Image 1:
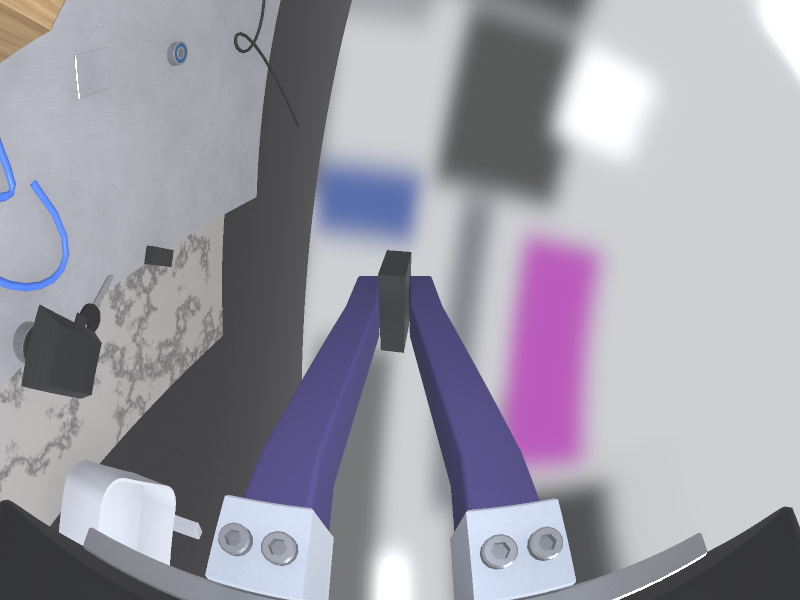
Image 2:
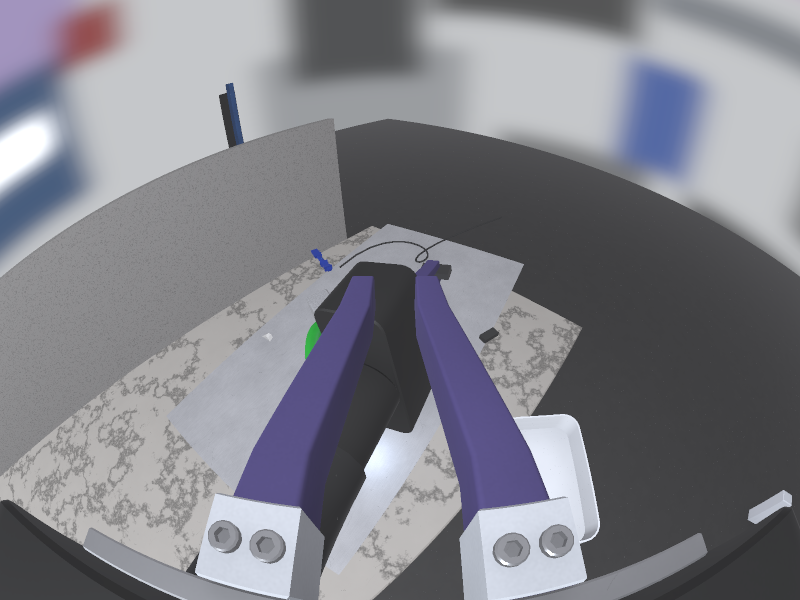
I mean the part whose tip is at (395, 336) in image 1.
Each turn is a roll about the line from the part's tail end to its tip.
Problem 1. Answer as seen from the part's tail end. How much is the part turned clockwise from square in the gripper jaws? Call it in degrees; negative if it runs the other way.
8
